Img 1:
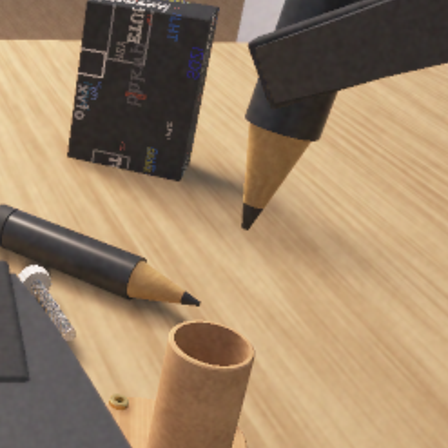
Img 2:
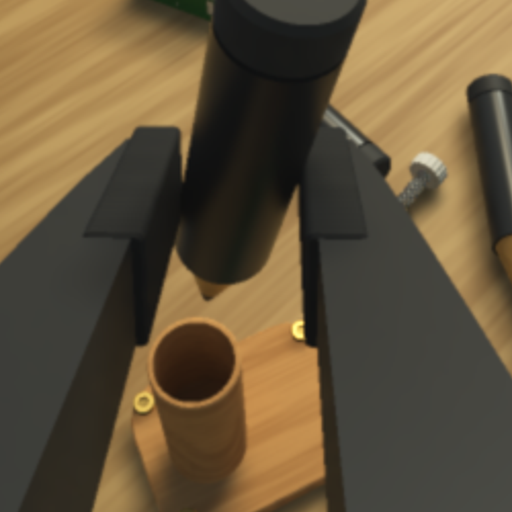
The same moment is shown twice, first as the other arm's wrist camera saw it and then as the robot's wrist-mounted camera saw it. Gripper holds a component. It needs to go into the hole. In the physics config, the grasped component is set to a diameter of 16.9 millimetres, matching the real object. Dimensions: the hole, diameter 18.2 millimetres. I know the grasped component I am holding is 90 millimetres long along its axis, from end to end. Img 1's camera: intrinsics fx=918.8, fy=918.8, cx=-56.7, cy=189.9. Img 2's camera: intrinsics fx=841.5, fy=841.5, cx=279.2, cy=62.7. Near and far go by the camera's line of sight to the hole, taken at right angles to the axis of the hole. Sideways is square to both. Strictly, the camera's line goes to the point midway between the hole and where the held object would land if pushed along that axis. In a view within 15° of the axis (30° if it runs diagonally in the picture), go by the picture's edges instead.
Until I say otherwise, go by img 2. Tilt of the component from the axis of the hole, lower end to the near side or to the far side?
far side
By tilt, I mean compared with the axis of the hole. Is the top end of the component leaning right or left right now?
Right
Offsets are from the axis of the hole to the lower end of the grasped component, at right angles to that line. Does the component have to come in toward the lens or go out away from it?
out
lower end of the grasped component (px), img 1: [244, 228]
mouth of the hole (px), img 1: [211, 343]
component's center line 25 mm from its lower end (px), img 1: [281, 128]
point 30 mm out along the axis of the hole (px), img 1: [235, 236]
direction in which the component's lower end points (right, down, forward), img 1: [-0.22, 0.92, 0.34]
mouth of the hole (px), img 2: [193, 361]
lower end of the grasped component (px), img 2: [207, 297]
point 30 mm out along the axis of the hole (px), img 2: [182, 296]
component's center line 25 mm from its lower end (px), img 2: [223, 238]
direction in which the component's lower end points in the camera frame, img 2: [-0.18, 0.61, 0.77]
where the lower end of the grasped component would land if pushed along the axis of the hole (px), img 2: [215, 363]
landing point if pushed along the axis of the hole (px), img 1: [220, 335]
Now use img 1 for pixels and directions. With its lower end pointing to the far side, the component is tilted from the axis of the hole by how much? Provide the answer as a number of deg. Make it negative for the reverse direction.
-9
